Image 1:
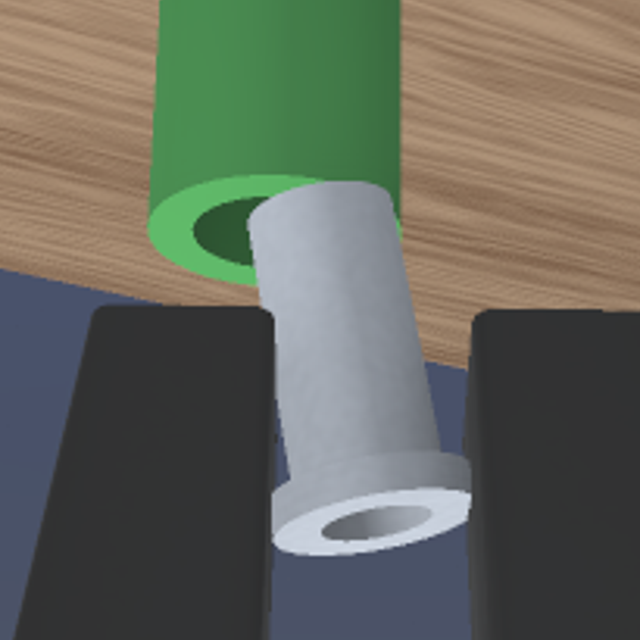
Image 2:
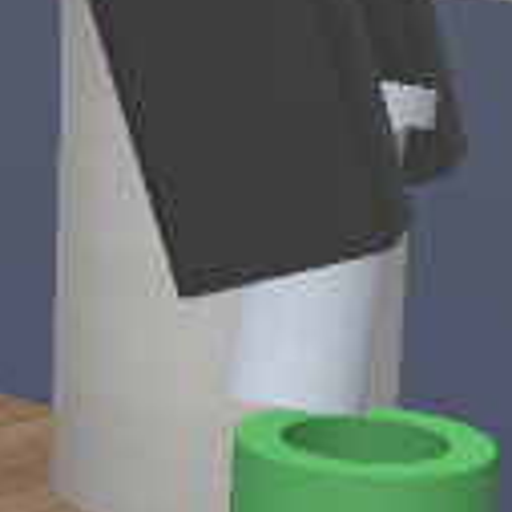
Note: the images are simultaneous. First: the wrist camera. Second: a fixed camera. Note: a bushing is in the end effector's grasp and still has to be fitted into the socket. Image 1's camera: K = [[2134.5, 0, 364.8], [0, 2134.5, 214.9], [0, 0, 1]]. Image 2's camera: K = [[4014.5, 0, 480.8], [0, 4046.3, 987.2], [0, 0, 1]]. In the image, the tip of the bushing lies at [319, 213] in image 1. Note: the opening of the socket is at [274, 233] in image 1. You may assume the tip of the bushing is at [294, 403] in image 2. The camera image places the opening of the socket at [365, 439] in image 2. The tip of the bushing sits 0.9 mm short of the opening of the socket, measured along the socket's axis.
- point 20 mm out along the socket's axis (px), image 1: [266, 572]
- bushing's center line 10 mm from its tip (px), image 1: [350, 382]
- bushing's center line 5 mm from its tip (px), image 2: [307, 312]
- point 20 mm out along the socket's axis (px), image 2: [391, 71]
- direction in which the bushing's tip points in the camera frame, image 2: [-0.15, 0.96, 0.22]
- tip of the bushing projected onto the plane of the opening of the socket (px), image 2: [293, 418]
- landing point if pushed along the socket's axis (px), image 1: [320, 198]
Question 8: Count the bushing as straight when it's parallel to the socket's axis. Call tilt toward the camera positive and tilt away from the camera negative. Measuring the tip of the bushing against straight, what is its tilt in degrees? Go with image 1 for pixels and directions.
+3°
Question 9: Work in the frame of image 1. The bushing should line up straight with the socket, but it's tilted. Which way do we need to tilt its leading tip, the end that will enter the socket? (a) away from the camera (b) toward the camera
a
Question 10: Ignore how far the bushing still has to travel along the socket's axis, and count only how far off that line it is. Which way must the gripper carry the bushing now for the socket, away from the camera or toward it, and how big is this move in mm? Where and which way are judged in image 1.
Away from the camera, 4.6 mm.
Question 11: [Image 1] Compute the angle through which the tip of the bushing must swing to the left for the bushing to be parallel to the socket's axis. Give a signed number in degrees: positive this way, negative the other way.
-10
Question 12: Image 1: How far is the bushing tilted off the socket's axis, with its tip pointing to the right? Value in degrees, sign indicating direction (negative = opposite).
-10
